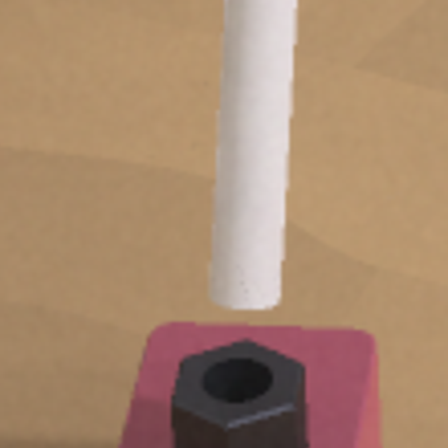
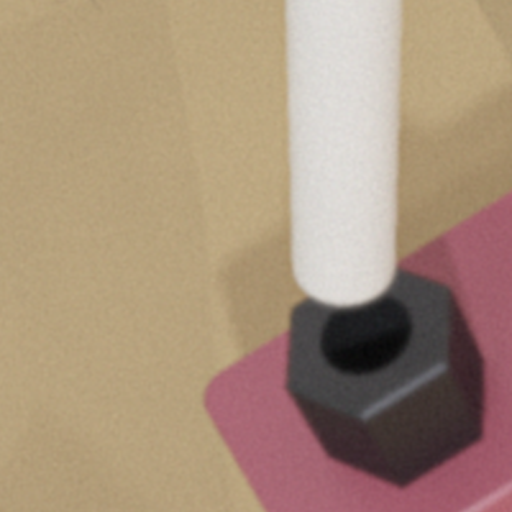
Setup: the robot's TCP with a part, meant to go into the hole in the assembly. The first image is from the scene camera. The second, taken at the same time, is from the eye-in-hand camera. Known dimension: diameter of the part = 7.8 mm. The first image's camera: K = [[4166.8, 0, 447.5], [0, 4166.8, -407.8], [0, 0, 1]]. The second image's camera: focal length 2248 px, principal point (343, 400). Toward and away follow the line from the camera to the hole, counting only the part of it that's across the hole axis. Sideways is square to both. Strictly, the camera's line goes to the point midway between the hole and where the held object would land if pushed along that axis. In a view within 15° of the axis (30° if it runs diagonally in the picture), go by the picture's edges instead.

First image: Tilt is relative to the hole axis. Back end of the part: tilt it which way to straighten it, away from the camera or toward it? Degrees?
Toward the camera, 17°
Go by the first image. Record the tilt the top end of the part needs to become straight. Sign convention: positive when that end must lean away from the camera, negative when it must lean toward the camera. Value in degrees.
-17°
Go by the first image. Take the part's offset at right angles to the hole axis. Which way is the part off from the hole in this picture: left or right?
right
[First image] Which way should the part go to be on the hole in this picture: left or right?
left
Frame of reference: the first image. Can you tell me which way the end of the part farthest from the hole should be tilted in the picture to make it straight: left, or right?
Left
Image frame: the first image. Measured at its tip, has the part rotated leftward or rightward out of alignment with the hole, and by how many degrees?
Leftward, 6°
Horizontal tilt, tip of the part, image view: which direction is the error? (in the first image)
Left
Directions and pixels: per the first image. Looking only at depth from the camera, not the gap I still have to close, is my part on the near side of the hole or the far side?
It's on the far side.
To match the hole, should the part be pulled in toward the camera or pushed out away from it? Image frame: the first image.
Pulled in
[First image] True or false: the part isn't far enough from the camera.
False
